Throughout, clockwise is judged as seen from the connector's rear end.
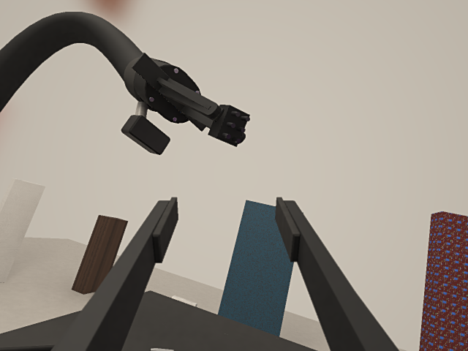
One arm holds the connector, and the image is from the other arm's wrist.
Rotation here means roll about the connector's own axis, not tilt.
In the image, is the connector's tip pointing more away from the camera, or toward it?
Toward
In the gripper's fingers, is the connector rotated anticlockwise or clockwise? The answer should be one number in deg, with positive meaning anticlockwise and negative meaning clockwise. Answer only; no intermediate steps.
-18
